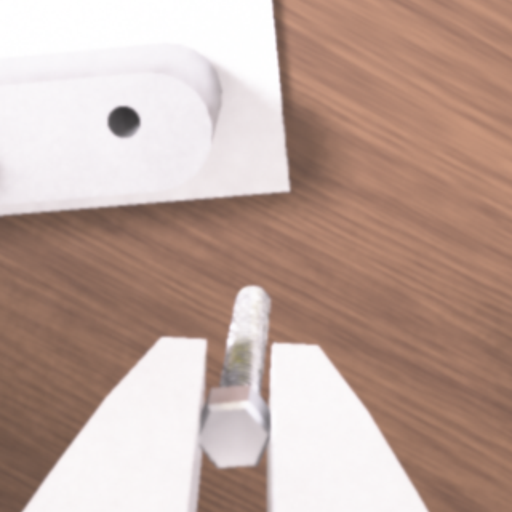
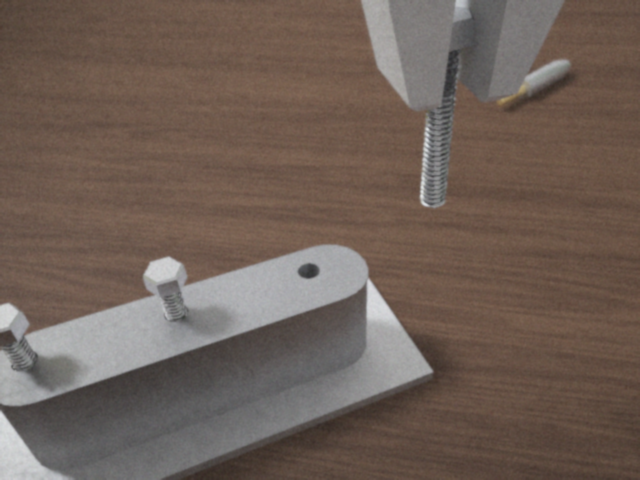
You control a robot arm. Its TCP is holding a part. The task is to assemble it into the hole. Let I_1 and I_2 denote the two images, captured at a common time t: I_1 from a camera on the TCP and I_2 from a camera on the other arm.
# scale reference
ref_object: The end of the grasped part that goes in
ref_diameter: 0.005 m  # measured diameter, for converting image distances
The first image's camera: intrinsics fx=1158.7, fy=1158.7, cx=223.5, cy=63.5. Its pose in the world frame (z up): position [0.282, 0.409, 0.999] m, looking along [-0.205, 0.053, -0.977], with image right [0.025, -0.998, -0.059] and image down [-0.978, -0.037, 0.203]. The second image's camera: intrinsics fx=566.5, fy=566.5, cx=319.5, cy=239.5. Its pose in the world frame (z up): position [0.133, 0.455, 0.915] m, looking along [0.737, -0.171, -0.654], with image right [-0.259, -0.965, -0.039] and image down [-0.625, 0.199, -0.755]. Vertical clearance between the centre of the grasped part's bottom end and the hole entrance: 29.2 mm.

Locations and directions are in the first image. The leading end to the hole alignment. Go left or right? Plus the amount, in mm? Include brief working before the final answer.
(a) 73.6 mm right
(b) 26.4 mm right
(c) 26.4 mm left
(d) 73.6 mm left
Leading end at (253, 301), hole at (123, 122)
Gap along the axis ≈ 29.2 mm
Pushed straight in, it lands at (259, 230)
Its miss has a component of 160.4 px right
Scale that way ≈ 6.08 px/mm
Offset = 160.4 / 6.08 = 26.4 mm
Answer: c

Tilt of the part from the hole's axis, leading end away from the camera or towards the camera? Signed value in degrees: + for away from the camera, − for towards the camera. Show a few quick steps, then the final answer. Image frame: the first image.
If it were straight, the part would be seen about 23° from end-on
It's seen about 24° from end-on
Its rear end leans 24 - 23 = 1° away from the camera, so its leading end points towards the camera
Answer: -1

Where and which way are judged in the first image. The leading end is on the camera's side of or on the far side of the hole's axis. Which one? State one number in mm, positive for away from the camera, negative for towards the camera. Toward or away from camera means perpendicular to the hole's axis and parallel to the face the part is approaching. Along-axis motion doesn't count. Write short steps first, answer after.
The first image: leading end at (253, 301), hole at (123, 122)
The second image: leading end at (432, 201), hole at (308, 270)
Let g be the gap along the axis, d the offset away from the first image's camera, and s the offset to the right in the first image
s ≈ 26.4 mm
In the first image it looks 13.0 mm out along the axis: 0.29 g + 0.93 d - 0.23 s = 13.0
In the second image it looks 12.1 mm out along the axis: 0.72 g - 0.69 d - 0.04 s = 12.1
Solving: g = 29.2 mm, d = 11.4 mm
Answer: 11.4

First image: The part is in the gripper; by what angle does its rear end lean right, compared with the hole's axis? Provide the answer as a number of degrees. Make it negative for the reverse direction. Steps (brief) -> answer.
Leading end at (253, 301)
30 mm back along its center line: (237, 406)
If it were straight, that would be at (244, 406)
The difference has a component of 6.7 px left
At about 8.65 px/mm, that's 6.7 / 8.65 = 0.8 mm
Its rear end leans asin(0.8 / 30) = 2° that way, so its leading end points right
Answer: -2

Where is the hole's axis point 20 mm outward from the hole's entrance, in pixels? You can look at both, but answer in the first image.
(104, 156)

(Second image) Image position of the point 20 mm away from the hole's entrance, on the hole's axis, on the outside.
(304, 207)

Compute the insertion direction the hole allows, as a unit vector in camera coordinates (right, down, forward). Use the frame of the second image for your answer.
[0.04, 0.76, 0.65]

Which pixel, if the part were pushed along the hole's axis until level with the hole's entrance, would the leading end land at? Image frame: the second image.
(421, 300)
